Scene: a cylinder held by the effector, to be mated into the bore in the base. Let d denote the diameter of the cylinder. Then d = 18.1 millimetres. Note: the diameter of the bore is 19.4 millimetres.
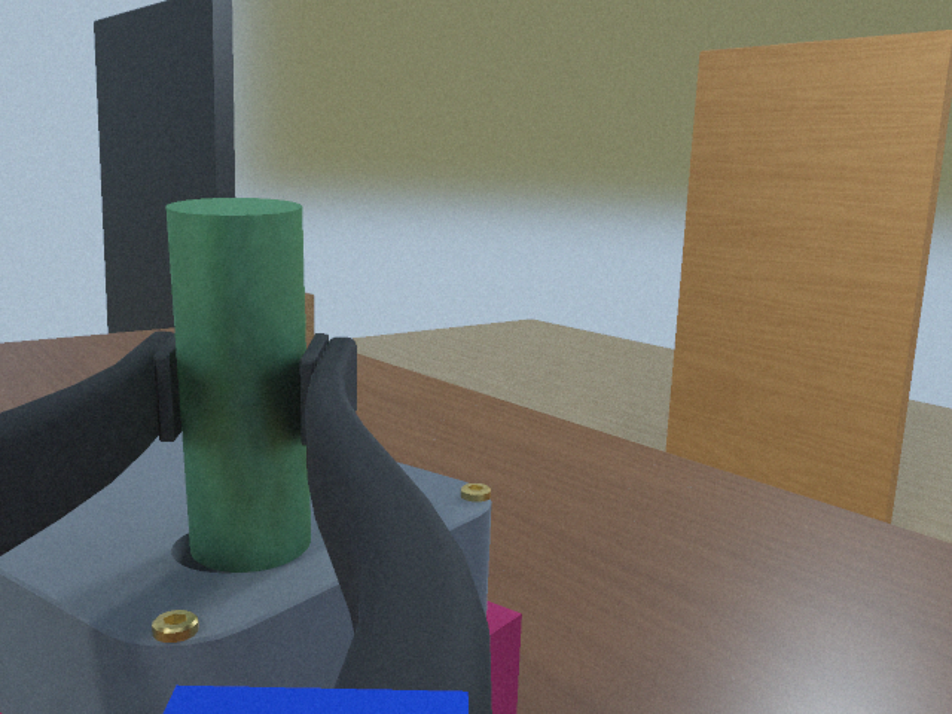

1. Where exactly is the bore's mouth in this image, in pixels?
(237, 545)
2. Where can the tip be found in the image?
(251, 541)
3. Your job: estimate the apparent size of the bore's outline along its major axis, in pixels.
130 px
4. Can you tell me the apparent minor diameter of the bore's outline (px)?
51 px
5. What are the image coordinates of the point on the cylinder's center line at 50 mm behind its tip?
(235, 216)
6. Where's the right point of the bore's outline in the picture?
(300, 541)
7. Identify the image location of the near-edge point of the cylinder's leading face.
(252, 571)
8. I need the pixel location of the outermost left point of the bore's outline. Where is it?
(171, 549)
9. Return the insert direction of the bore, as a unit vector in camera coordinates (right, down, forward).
[-0.04, 0.98, 0.20]
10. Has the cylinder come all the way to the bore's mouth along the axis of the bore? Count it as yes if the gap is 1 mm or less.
yes
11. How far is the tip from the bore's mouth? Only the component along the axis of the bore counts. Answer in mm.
0.9 mm
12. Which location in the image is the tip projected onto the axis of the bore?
(237, 540)
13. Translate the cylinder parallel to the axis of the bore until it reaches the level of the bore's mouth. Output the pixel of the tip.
(251, 547)
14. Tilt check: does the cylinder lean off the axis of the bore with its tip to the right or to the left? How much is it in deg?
right, 2°
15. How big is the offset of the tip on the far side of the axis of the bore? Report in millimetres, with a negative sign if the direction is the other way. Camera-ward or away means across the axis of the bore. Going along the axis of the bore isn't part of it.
-1.1
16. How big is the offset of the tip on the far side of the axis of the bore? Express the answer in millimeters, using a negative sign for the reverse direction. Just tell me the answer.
-1.1
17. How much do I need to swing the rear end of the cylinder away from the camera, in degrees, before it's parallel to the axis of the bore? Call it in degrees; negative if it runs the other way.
5
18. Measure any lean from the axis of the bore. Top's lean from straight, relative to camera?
5° toward the camera.
